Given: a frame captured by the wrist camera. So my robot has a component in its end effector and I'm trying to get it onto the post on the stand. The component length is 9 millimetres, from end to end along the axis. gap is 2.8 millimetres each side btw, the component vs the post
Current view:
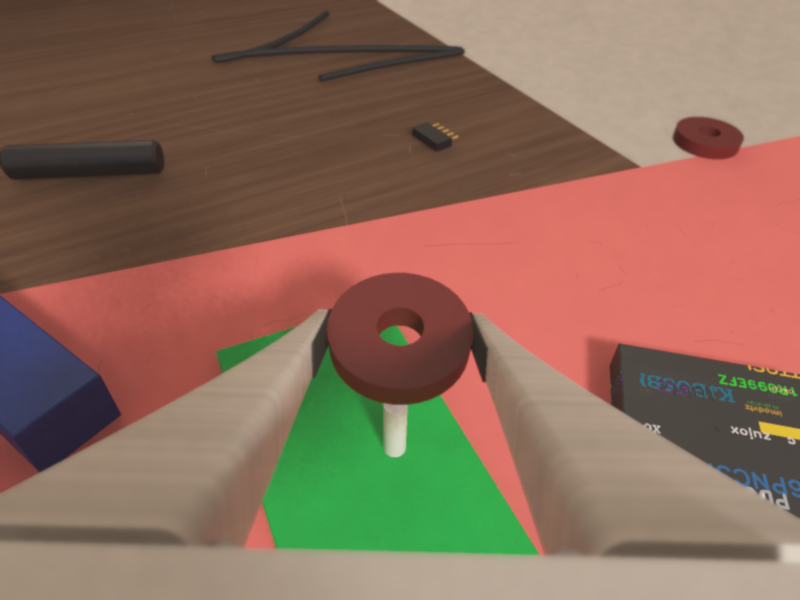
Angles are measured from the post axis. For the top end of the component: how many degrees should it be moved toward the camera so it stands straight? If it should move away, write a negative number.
-5.7°
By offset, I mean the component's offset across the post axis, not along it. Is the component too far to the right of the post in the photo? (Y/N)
Y
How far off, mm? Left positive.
-1 mm
